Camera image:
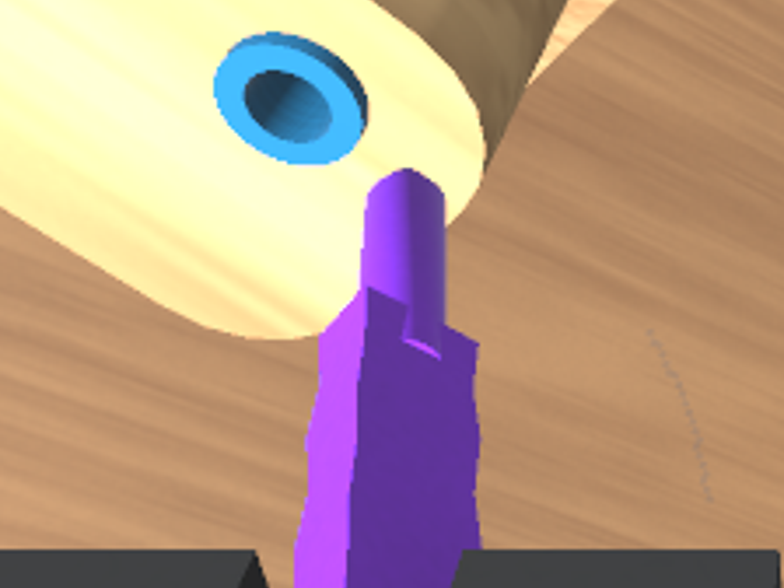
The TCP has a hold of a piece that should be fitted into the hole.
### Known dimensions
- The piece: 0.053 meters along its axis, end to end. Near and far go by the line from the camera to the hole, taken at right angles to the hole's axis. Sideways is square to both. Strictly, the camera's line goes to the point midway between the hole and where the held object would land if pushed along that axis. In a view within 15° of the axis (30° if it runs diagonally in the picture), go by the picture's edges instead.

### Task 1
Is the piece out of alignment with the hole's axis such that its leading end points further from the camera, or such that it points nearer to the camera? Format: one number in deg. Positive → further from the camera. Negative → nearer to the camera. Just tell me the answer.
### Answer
13

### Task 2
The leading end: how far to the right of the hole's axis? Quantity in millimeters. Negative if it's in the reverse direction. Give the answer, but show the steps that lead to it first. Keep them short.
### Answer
Leading end at (407, 184), hole at (287, 107)
Gap along the axis ≈ 1.5 mm
Pushed straight in, it lands at (414, 171)
Its miss has a component of 141.6 px to the right
Scale that way ≈ 16.29 px/mm
Offset = 141.6 / 16.29 = 8.7 mm
Answer: 8.7

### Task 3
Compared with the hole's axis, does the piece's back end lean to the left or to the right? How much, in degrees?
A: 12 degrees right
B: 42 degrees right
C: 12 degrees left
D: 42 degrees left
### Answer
A

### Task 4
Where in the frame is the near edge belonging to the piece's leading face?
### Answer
(415, 169)

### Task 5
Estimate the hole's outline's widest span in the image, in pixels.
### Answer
95

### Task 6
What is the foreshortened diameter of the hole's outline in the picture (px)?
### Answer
64

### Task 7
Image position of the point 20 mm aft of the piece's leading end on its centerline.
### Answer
(397, 383)

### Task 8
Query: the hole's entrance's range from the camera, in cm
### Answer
10.4 cm

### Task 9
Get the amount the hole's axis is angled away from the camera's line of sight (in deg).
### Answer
43
